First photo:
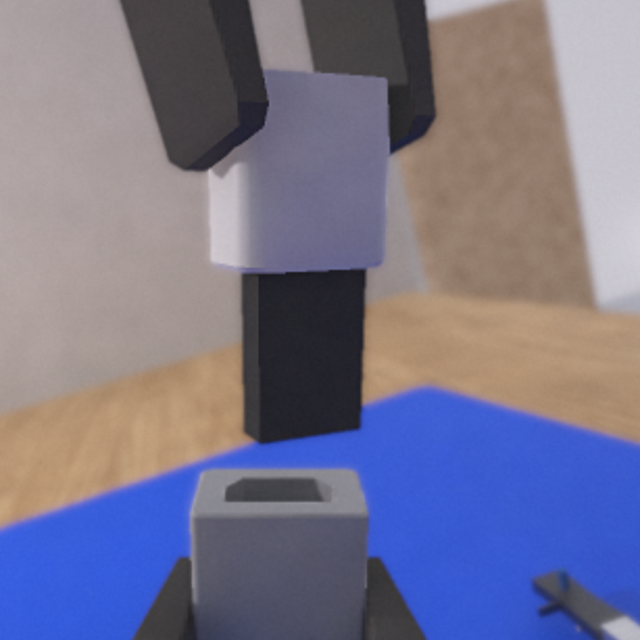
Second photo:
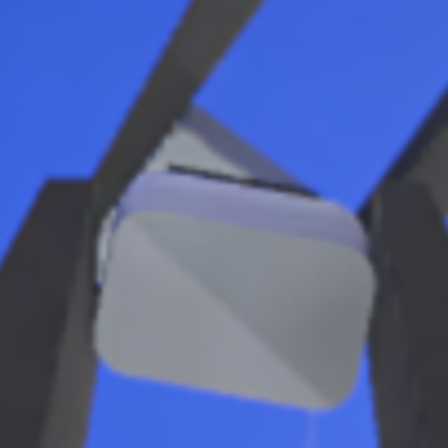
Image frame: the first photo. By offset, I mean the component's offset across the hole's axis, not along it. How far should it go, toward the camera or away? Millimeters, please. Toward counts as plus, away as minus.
-5 mm

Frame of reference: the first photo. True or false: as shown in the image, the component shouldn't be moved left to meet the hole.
False
